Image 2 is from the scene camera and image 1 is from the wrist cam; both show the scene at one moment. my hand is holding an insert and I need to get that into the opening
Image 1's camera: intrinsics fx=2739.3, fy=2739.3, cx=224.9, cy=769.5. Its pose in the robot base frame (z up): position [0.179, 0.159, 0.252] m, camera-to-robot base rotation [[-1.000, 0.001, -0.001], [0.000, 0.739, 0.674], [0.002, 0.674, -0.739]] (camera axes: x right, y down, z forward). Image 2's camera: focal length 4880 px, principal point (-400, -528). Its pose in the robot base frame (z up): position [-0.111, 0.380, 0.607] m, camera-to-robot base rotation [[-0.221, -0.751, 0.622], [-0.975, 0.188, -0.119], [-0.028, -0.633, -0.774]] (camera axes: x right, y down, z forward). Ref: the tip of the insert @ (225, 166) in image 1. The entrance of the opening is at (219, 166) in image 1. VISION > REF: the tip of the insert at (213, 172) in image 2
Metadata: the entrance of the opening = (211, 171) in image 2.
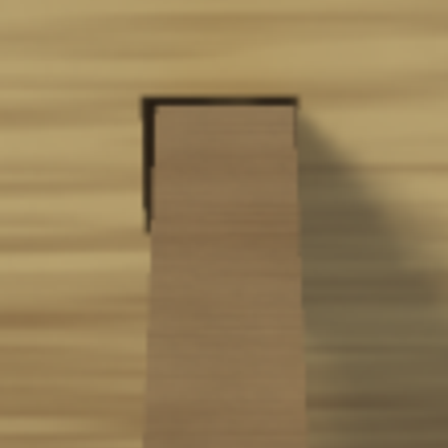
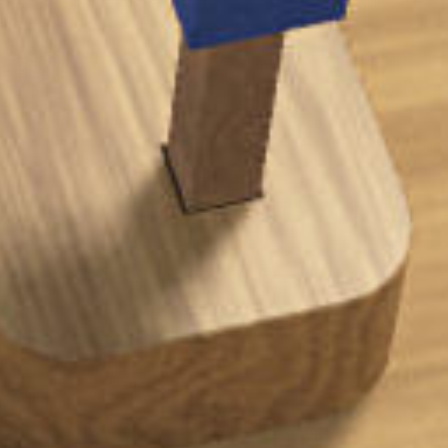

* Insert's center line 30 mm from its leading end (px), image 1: (225, 427)
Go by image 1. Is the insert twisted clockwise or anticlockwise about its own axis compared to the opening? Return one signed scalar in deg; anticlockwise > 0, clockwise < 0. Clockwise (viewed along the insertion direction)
0
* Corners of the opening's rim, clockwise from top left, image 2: (158, 144), (239, 127), (265, 197), (183, 215)
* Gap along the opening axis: 0 mm
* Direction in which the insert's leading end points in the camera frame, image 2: [0.03, 0.64, 0.77]
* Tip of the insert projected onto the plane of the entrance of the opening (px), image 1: (225, 165)
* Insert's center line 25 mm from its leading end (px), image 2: (228, 63)
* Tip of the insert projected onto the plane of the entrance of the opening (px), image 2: (212, 173)
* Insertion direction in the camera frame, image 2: [0.03, 0.63, 0.77]
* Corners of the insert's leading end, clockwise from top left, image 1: (156, 105), (294, 105), (292, 226), (158, 226)
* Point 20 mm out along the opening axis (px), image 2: (223, 84)
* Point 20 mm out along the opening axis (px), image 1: (220, 332)
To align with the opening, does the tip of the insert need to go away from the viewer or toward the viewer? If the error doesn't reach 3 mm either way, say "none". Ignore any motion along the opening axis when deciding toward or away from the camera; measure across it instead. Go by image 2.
none
